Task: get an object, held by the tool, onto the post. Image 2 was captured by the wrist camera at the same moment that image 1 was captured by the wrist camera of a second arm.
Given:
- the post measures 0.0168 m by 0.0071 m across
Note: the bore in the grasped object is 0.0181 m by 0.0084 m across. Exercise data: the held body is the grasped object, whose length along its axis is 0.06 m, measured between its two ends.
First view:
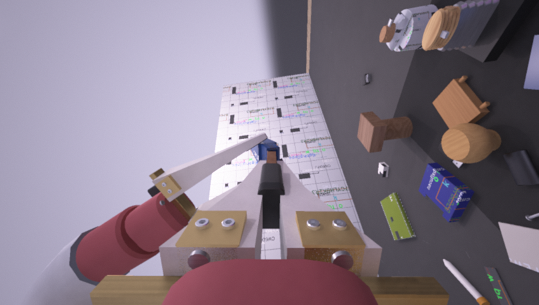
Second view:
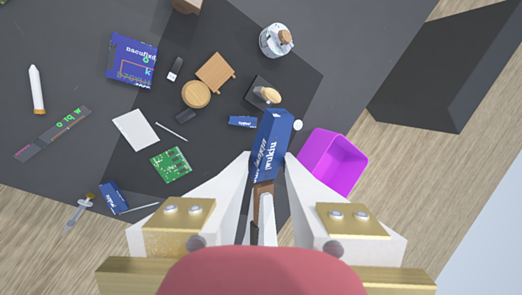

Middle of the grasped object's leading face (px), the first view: (273, 159)
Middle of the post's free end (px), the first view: (271, 160)
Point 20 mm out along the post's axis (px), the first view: (271, 154)
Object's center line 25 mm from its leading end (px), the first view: (265, 151)
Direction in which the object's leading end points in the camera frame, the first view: [0.33, 0.27, -0.90]
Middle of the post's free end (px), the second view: (263, 184)
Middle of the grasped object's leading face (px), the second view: (261, 175)
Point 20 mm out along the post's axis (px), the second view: (264, 162)
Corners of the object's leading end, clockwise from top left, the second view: (247, 172), (269, 168), (276, 178), (253, 183)
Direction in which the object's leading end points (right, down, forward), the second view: [-0.22, 0.83, 0.51]
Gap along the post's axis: 8 mm
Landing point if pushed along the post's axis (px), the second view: (261, 183)
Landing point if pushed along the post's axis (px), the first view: (273, 162)

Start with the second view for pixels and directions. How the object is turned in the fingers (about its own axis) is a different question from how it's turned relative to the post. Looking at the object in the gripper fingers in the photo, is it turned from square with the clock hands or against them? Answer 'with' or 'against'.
against

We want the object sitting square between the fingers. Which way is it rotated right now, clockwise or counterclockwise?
Right now it's rotated counterclockwise, by 30°.

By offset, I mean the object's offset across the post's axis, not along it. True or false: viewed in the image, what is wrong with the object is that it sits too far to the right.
False

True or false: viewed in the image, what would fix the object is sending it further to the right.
True

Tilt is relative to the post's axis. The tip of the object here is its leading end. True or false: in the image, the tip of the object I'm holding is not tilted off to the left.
False

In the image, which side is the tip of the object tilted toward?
Left

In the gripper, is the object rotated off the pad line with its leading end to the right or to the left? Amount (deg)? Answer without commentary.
Left, 12°

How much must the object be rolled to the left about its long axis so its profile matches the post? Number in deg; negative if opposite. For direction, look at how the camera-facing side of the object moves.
-2

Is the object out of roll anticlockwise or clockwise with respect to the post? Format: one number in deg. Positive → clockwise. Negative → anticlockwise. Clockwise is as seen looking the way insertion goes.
2

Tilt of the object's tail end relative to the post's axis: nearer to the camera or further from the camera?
Nearer

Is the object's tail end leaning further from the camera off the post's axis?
No

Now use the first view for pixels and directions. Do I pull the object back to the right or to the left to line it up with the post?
left

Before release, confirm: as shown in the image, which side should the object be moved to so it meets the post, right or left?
Left
